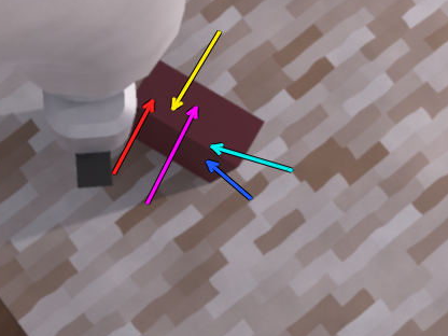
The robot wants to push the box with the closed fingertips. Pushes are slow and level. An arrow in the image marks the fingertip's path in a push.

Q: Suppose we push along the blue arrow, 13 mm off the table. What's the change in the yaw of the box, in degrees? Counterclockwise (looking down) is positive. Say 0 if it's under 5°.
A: 0
